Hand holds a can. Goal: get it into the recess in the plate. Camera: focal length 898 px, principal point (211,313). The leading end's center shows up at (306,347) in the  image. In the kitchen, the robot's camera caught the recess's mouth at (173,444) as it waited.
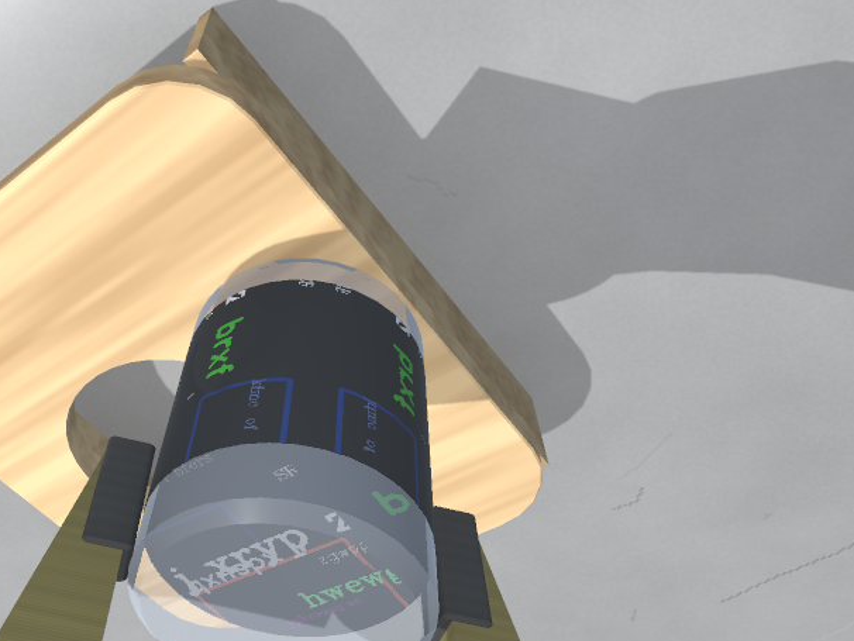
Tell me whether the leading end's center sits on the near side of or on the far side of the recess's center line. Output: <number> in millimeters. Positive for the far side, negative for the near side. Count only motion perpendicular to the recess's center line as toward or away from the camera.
-32.0

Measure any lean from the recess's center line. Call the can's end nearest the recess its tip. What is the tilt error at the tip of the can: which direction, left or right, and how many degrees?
Right, 2°

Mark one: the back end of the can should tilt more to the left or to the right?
right

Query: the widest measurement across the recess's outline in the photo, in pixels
219 px

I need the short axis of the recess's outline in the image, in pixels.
154 px

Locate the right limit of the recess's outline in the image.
(282,459)

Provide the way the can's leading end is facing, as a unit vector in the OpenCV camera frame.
[0.15, -0.59, 0.79]

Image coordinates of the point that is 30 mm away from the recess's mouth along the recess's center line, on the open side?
(147,568)

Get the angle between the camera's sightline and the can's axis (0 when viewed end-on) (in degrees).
38 degrees

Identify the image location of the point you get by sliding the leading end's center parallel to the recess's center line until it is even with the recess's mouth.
(307,332)

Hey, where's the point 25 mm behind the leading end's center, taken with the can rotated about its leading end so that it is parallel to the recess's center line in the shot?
(301,452)

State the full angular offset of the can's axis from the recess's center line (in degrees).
2 degrees
